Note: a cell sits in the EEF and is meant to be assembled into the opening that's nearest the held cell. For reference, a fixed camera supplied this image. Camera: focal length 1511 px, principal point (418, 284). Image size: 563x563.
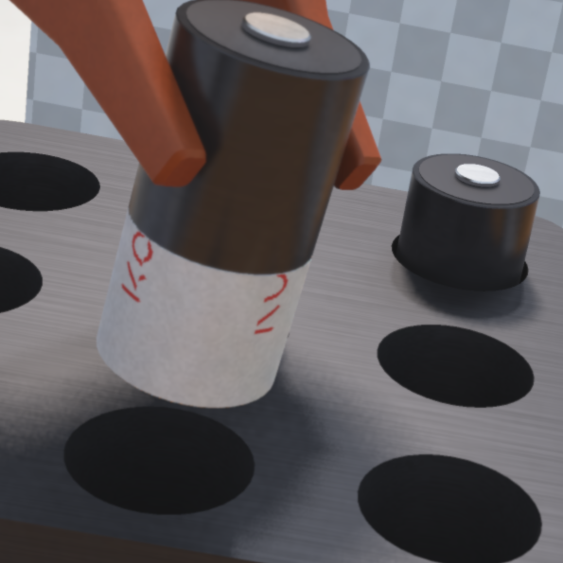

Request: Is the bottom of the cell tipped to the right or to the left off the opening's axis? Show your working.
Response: Bottom at (186, 358)
50 mm back along its center line: (274, 35)
If it were straight, that would be at (227, 25)
The difference has a component of 48.3 px to the right
At about 7.79 px/mm, that's 48.3 / 7.79 = 6.2 mm
Its rear end leans asin(6.2 / 50) = 7° that way, so its bottom points to the left
=> left
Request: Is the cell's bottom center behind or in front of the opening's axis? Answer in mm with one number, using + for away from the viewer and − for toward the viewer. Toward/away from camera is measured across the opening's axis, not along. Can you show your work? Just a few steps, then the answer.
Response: Bottom at (186, 358), opening at (160, 457)
Gap along the axis ≈ 19.3 mm
Pushed straight in, it lands at (172, 468)
Its miss has a component of 9.8 px toward the viewer
Scale that way ≈ 3.8 px/mm
Offset = 9.8 / 3.8 = 2.6 mm
=> -2.6
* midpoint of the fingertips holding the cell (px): (276, 175)
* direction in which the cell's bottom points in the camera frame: [-0.29, 0.86, 0.42]
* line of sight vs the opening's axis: 56 degrees
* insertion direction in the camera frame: [-0.17, 0.88, 0.44]
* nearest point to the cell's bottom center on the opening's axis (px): (173, 347)
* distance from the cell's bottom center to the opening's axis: 3.2 mm
